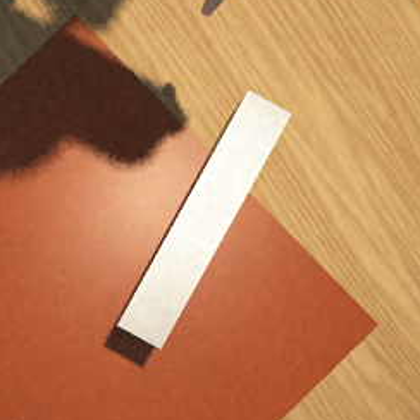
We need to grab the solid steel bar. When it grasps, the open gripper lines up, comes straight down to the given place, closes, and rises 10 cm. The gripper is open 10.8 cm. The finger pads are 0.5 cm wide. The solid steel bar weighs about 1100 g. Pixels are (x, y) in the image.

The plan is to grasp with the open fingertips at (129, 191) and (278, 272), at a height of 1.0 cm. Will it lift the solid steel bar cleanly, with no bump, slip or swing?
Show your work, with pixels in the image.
Way in: clear.
The fingers overlap it by 2.1 cm from their tips.
Width at the pads: 2.8 cm
Once gripped, the pads press on it head-on.
Weight: about 1100 g
Center of mass: (197, 225), 0.0 cm horizontally from the middle of where it's gripped
The pads can hold that.
Answer: Yes.
